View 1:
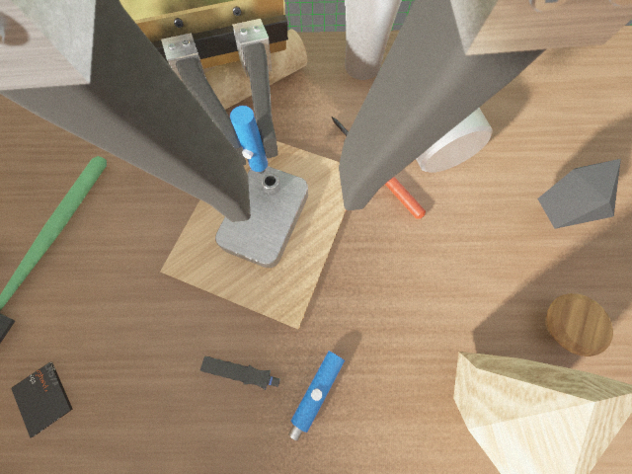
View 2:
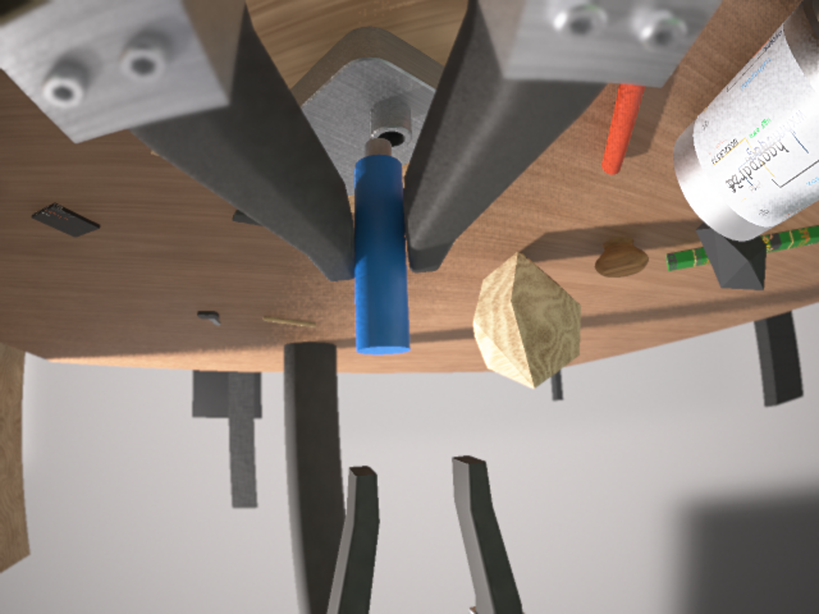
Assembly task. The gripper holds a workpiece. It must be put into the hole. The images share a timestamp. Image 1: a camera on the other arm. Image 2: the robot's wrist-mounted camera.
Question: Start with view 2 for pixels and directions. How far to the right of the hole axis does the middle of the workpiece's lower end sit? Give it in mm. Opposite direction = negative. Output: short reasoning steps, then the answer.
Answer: Tip at [378, 145], hole at [391, 139]
Gap along the axis ≈ 6.0 mm
Pushed straight in, it lands at [377, 125]
Its miss has a component of 13.1 px to the left
Scale that way ≈ 4.01 px/mm
Offset = 13.1 / 4.01 = 3.3 mm
Answer: -3.3

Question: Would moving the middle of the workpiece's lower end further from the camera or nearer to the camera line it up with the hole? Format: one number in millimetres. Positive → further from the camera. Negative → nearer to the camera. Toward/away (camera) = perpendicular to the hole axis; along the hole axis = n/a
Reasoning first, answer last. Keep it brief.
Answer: View 2: tip at [378, 145], hole at [391, 139]
View 1: tip at [260, 169], hole at [270, 180]
Let g be the gap along the axis, d the offset away from view 2's camera, and s the offset to the right in view 2
s ≈ -3.3 mm
In view 2 it looks 1.3 mm out along the axis: 0.82 g + 0.58 d + 0.01 s = 1.3
In view 1 it looks 8.2 mm out along the axis: 0.49 g - 0.87 d + 0.03 s = 8.2
Solving: g = 6.0 mm, d = -6.2 mm
Answer: 6.2

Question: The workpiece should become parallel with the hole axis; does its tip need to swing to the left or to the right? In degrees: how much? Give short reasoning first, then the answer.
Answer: Tip at [378, 145]
30 mm back along its center line: [380, 262]
If it were straight, that would be at [380, 262]
The difference has a component of 0.0 px to the left
At about 4.72 px/mm, that's 0.0 / 4.72 = 0.0 mm
Its rear end leans asin(0.0 / 30) = 0° that way
Answer: 0 degrees
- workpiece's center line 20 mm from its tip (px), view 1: [254, 150]
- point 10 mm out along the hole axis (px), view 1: [267, 172]
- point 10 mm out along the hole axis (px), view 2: [392, 172]
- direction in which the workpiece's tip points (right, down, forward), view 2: [-0.05, -0.97, 0.24]
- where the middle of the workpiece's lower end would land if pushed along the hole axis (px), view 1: [262, 174]
